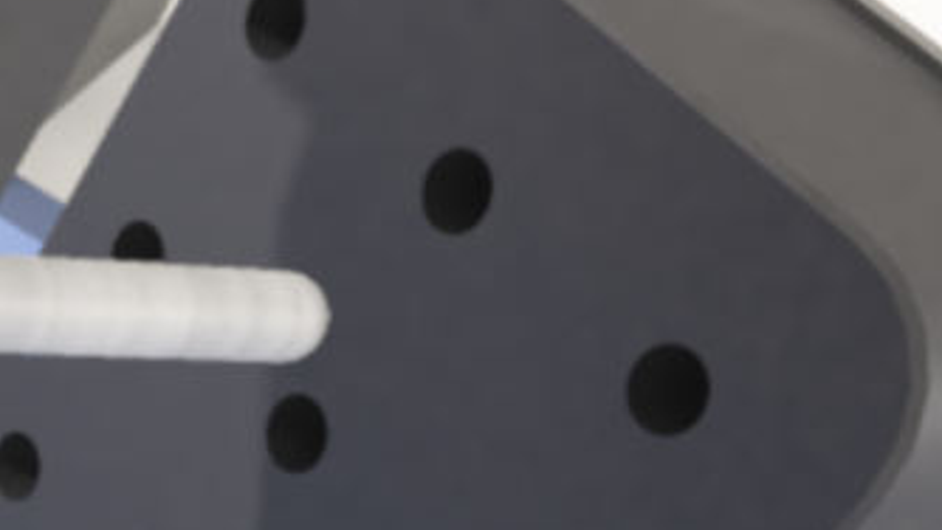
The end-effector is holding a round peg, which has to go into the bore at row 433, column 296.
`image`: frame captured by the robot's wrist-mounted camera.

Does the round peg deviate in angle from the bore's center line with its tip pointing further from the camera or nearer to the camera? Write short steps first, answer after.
If it were straight, the round peg would be seen about 41° from end-on
It's seen about 47° from end-on
Its back end leans 47 - 41 = 6° further from the camera, so its tip points nearer to the camera
Final answer: nearer

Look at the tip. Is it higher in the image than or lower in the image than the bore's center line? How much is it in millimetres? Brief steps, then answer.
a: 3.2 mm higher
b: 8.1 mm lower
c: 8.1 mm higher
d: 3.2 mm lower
Tip at (314, 318), bore at (296, 433)
Gap along the axis ≈ 16.5 mm
Pushed straight in, it lands at (473, 325)
Its miss has a component of 112.1 px toward the top of the picture
Scale that way ≈ 13.9 px/mm
Offset = 112.1 / 13.9 = 8.1 mm
Final answer: c

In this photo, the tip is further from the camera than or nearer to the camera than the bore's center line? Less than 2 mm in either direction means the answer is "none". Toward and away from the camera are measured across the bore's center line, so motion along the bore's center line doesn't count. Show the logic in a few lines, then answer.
Tip at (314, 318), bore at (296, 433)
Gap along the axis ≈ 16.5 mm
Pushed straight in, it lands at (473, 325)
Its miss has a component of 171.6 px nearer to the camera
Scale that way ≈ 11.07 px/mm
Offset = 171.6 / 11.07 = 15.5 mm
Final answer: nearer
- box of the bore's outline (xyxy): [265, 393, 328, 474]
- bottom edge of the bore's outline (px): (294, 474)
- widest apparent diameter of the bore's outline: 81 px
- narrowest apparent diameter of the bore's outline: 62 px
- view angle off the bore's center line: 41°
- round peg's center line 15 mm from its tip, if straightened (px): (152, 311)
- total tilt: 6°
